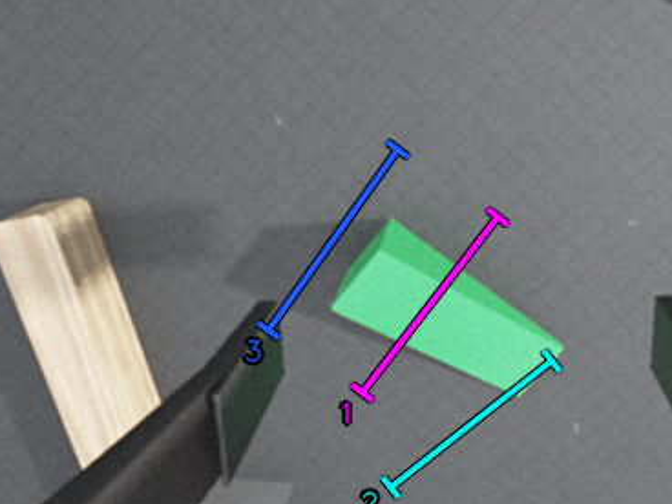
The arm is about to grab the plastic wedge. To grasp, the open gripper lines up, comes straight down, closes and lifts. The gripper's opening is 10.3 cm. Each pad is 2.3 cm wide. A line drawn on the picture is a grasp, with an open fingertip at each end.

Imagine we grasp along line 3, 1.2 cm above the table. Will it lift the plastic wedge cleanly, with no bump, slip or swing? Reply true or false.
false
